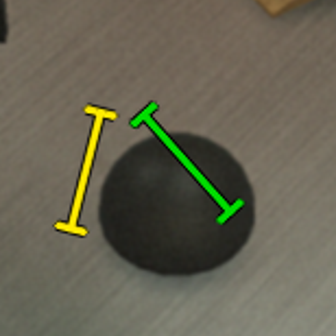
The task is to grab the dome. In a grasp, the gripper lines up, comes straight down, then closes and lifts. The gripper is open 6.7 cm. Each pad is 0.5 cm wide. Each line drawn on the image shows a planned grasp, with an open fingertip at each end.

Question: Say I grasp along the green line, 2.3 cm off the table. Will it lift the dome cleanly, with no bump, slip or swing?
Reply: No
